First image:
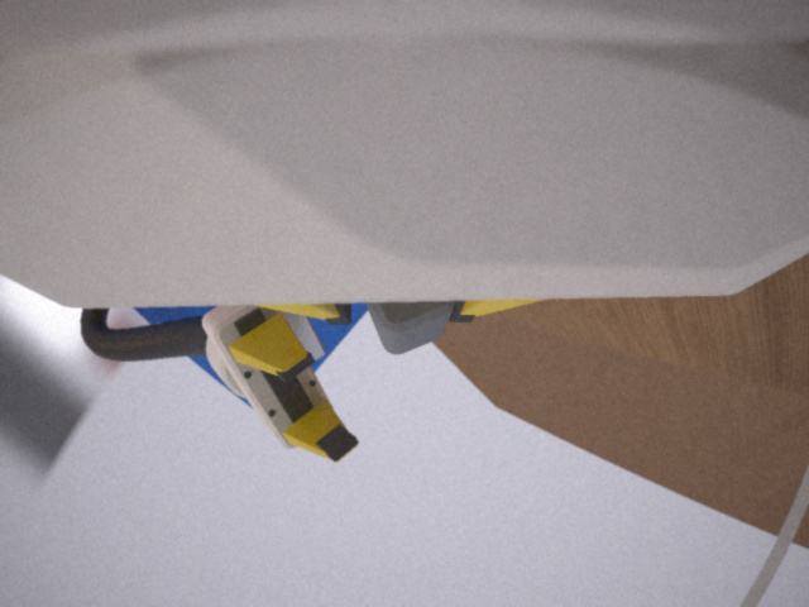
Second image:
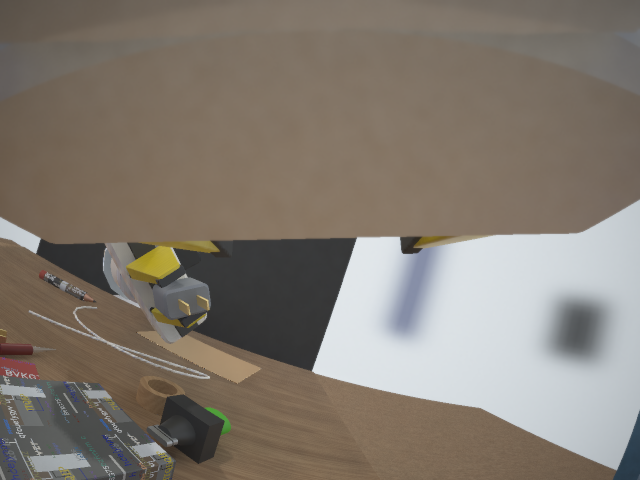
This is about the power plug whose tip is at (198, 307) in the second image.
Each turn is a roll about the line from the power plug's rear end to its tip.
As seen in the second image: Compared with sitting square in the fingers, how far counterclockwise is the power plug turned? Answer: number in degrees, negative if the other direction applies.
-21

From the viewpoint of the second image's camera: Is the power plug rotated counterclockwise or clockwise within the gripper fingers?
clockwise

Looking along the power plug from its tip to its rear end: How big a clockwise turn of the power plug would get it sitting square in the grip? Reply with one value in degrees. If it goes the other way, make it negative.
-21

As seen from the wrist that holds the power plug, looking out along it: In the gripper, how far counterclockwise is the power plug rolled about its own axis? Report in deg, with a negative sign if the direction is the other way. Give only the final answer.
21
